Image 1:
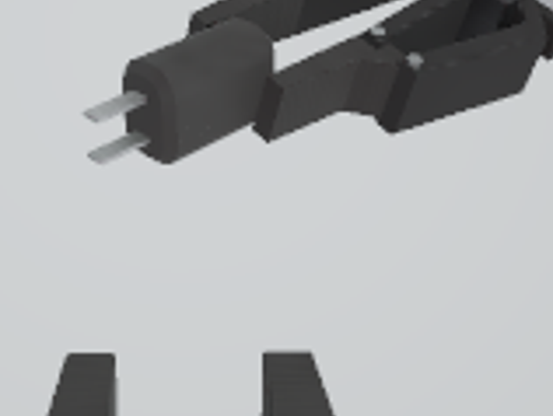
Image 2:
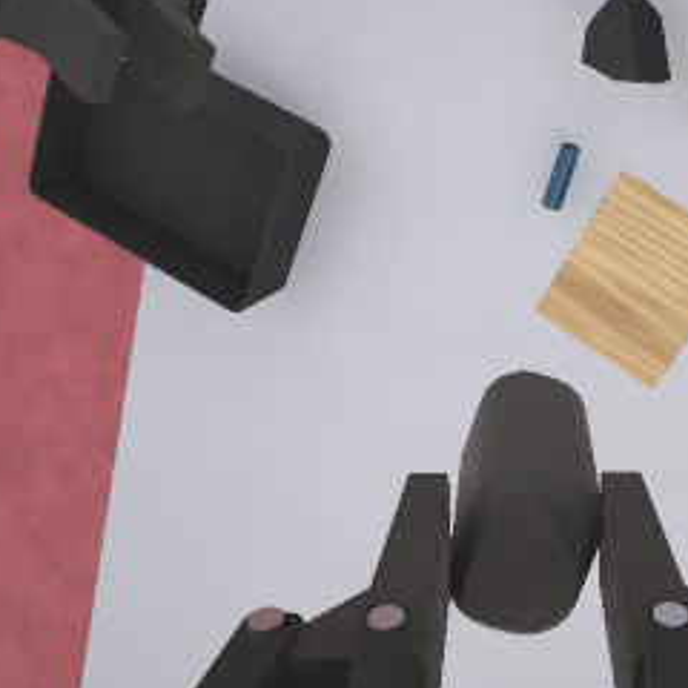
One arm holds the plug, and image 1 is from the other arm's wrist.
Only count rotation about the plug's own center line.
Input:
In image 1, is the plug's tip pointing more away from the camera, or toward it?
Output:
Toward
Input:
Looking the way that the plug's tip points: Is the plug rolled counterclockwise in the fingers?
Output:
No
